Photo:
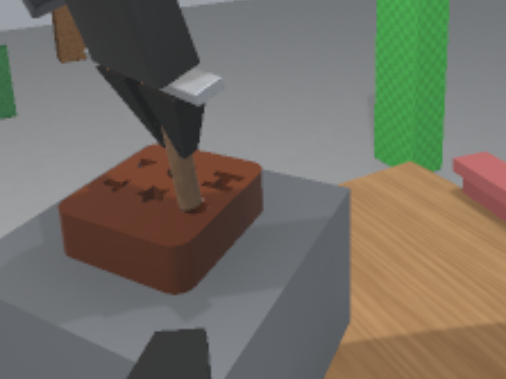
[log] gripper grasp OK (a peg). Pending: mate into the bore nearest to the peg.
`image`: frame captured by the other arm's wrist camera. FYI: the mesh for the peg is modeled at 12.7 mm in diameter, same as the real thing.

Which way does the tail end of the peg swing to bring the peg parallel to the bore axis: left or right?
Right

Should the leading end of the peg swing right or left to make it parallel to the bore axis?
Left

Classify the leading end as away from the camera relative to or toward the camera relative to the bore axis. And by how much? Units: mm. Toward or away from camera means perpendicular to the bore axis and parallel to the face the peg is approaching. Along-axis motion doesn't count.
Can't tell exactly from this view: somewhere between 6 mm toward and 4 mm away. I'd look again from closer, or from another side.
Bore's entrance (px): [195, 205]
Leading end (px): [190, 202]
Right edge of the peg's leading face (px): [201, 200]
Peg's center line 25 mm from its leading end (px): [181, 162]
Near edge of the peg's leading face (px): [190, 209]
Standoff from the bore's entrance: 3 mm
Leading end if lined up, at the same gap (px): [195, 200]
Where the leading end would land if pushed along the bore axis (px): [190, 208]
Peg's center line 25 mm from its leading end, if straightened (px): [187, 159]
